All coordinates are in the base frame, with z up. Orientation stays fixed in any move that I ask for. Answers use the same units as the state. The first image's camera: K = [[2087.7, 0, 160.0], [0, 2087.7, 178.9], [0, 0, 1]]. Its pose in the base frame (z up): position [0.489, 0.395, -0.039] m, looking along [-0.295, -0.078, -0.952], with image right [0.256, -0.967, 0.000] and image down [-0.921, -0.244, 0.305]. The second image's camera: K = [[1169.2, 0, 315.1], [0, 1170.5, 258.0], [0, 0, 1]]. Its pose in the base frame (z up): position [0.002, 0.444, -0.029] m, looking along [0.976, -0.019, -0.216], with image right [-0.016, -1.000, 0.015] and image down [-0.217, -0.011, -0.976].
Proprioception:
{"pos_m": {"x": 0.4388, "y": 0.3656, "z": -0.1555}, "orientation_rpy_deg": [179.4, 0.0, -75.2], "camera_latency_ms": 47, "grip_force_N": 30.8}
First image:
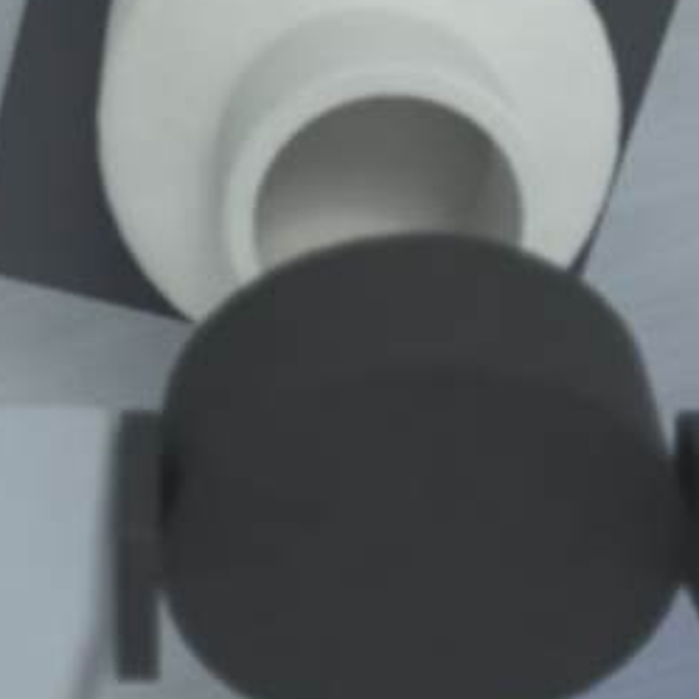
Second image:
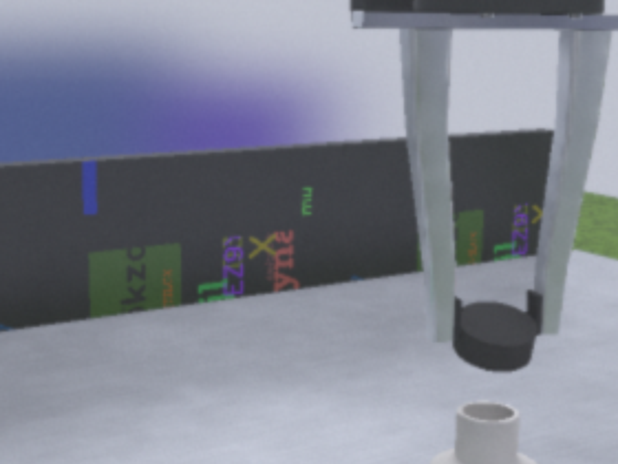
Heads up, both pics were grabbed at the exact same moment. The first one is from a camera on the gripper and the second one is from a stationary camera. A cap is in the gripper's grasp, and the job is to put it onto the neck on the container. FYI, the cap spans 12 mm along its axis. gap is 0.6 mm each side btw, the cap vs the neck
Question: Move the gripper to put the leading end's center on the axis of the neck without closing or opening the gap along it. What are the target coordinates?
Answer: {"x": 0.4432, "y": 0.3650, "z": -0.1555}
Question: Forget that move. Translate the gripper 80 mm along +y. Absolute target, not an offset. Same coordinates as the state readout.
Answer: {"x": 0.4388, "y": 0.4456, "z": -0.1555}
